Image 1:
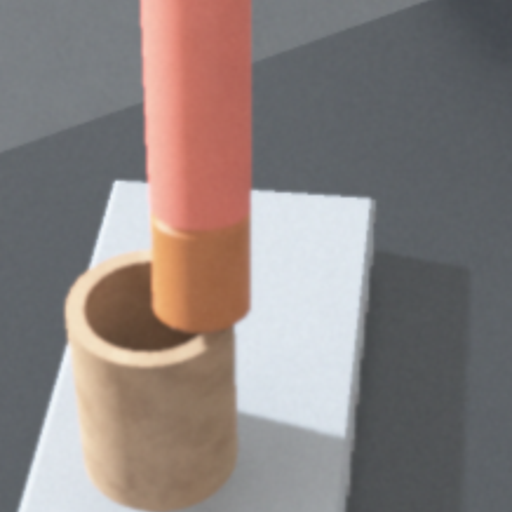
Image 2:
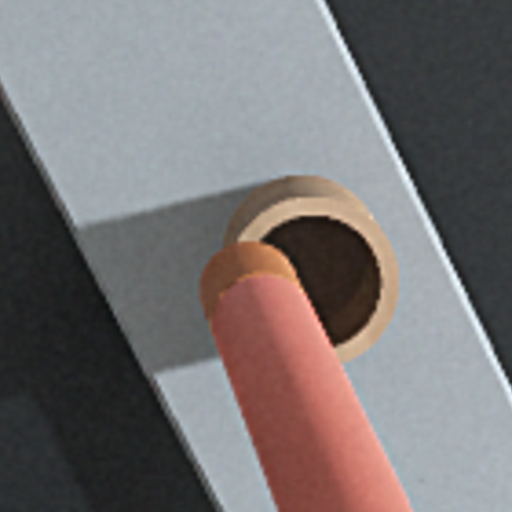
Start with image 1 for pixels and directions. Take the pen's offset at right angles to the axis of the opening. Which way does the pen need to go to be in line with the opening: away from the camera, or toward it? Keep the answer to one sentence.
It needs to go away from the camera.

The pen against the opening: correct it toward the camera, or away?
away

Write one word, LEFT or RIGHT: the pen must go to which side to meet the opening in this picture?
LEFT

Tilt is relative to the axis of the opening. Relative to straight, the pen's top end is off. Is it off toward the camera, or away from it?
away
